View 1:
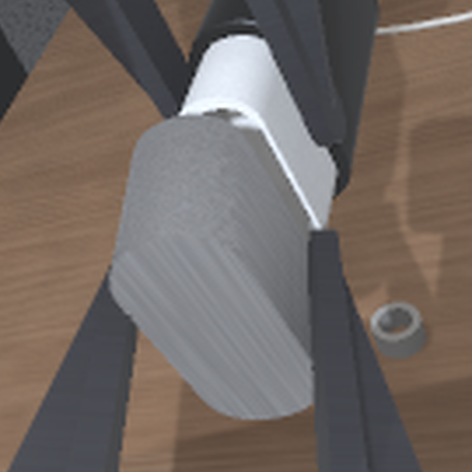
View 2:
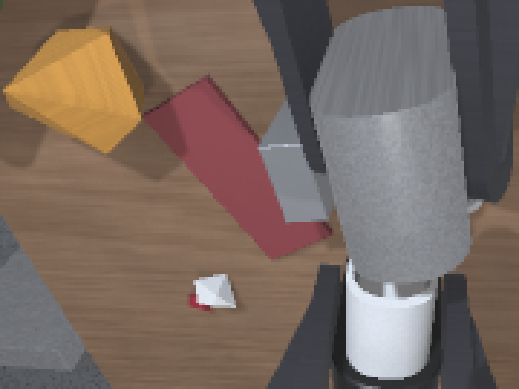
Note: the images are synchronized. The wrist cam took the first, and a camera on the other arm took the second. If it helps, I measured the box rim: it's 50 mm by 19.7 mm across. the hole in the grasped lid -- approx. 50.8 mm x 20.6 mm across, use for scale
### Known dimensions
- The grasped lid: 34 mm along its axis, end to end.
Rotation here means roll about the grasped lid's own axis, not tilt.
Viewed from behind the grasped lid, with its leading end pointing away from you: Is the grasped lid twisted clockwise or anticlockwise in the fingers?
Anticlockwise
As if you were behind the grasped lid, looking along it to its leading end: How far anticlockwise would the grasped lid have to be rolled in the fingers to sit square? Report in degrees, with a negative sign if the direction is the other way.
-28
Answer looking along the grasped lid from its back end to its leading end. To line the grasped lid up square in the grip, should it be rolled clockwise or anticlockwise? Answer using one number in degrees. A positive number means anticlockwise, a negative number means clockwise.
-28
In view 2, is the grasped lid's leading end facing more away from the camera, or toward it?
Away
